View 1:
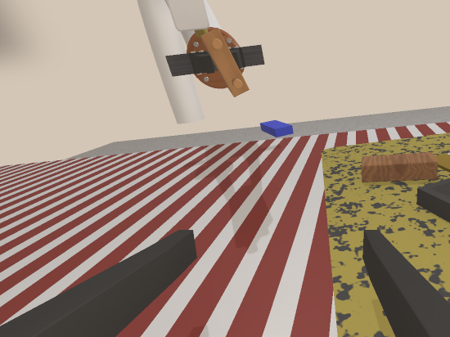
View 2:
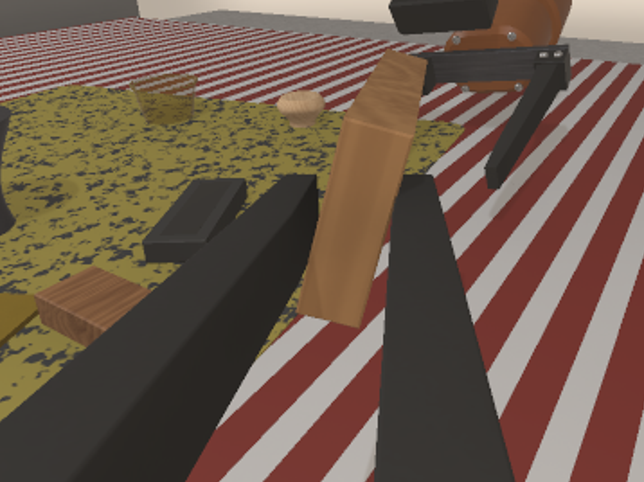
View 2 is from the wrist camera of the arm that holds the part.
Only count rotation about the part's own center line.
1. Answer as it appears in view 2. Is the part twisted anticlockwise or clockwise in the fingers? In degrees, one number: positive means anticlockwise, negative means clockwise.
-16
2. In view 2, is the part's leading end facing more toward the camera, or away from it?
away
